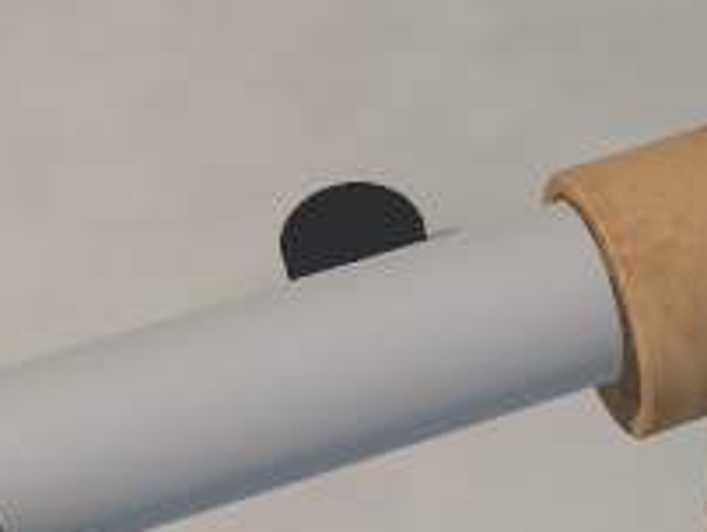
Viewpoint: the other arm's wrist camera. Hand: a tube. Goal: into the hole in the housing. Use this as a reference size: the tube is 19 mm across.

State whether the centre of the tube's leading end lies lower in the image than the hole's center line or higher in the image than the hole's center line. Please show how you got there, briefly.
Tip at (586, 290), hole at (593, 307)
Gap along the axis ≈ 1.0 mm
Pushed straight in, it lands at (595, 287)
Its miss has a component of 18.0 px up in the image
Scale that way ≈ 9.74 px/mm
Offset = 18.0 / 9.74 = 1.8 mm
Final answer: Higher
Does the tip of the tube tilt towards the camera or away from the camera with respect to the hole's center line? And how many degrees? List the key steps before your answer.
If it were straight, the tube would be seen about 76° from end-on
It's seen about 76° from end-on
Its tail end leans 76 - 76 = 0°
Final answer: 0°
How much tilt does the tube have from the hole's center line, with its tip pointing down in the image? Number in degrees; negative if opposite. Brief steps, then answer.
Tip at (586, 290)
50 mm back along its center line: (103, 440)
If it were straight, that would be at (106, 448)
The difference has a component of 8.7 px up in the image
At about 10.41 px/mm, that's 8.7 / 10.41 = 0.8 mm
Its tail end leans asin(0.8 / 50) = 1° that way, so its tip points down in the image
Final answer: 1
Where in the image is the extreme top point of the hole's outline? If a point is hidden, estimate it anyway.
(559, 206)
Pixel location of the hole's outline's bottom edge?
(626, 408)
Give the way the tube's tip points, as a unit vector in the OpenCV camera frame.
[0.93, -0.29, 0.21]
